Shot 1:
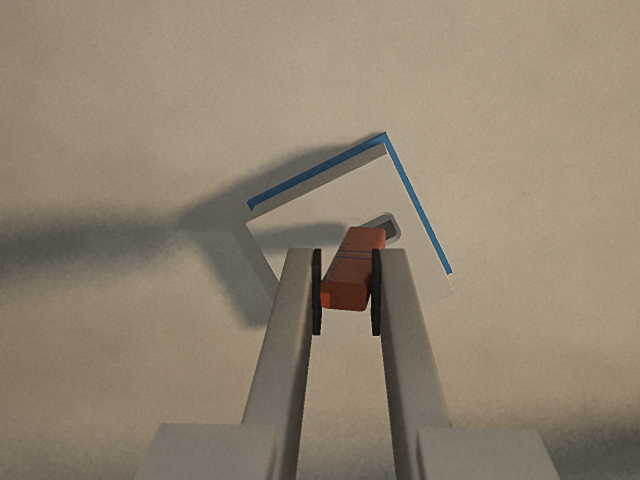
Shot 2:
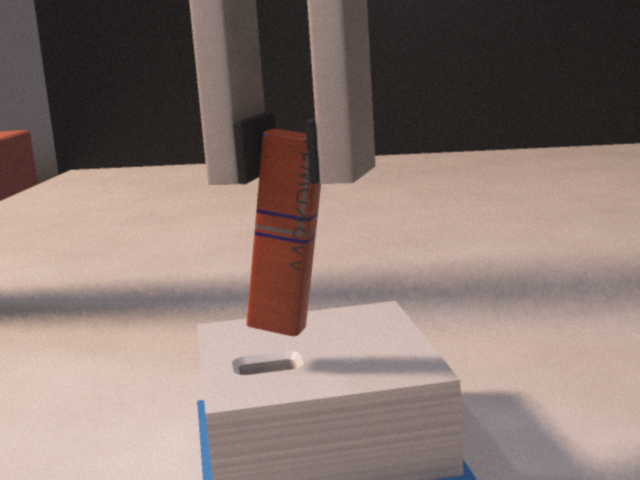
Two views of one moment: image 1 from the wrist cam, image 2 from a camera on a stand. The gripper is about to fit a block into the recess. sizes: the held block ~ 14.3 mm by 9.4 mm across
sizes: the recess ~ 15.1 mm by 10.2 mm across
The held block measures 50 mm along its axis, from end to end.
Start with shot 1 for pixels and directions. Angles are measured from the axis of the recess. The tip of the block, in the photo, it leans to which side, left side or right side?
right

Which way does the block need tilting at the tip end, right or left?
Left

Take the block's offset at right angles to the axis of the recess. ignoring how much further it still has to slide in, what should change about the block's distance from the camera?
make it farther

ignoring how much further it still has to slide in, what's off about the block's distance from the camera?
it's too close

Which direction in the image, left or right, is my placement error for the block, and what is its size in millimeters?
Left, 3.8 mm

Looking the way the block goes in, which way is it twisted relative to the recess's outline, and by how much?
Clockwise, 27°

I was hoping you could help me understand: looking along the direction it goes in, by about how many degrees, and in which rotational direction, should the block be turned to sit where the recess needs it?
27° counterclockwise

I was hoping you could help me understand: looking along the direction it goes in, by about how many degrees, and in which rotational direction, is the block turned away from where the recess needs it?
27° clockwise
